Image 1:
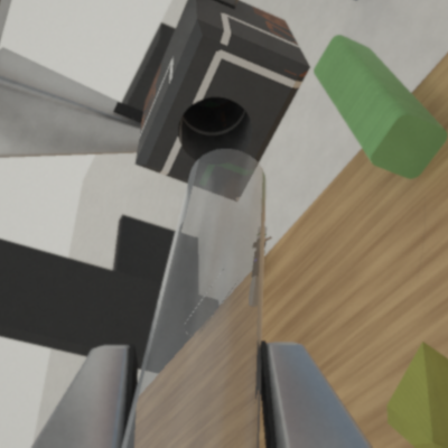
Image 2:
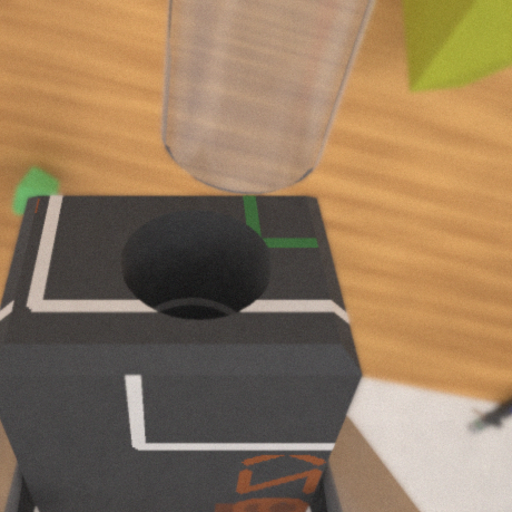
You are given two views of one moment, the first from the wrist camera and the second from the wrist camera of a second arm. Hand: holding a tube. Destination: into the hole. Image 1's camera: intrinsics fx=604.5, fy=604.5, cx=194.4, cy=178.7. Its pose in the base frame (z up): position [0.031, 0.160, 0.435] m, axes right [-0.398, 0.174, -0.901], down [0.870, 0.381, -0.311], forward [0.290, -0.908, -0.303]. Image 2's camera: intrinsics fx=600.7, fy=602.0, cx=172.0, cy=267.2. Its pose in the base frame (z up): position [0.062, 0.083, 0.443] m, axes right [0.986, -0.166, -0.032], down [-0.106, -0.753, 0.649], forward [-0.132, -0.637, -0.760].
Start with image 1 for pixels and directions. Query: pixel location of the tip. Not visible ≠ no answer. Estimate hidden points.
[227, 180]
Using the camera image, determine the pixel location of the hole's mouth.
[215, 131]
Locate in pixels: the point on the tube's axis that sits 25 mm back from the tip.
[216, 259]
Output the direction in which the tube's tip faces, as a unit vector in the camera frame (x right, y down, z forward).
[0.11, -0.50, 0.86]
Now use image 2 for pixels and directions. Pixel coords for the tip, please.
[240, 141]
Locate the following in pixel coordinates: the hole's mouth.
[196, 260]
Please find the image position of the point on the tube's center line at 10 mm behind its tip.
[259, 42]
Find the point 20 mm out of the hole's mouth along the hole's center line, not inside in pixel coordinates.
[204, 77]
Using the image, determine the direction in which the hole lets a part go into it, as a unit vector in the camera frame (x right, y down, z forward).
[0.00, 0.69, 0.73]
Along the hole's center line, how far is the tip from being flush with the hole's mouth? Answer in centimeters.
1.15 cm
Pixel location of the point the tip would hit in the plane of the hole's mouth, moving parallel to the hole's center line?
[231, 233]
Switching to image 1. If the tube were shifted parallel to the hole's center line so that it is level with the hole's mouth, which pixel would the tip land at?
[224, 153]
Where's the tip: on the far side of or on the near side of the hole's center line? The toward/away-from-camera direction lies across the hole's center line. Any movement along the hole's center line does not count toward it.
far side
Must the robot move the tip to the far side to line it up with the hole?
no
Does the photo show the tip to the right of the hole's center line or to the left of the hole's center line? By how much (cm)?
0.15 cm right
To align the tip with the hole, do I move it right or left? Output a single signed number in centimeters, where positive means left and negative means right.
0.15
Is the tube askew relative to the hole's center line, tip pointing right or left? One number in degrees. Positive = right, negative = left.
7
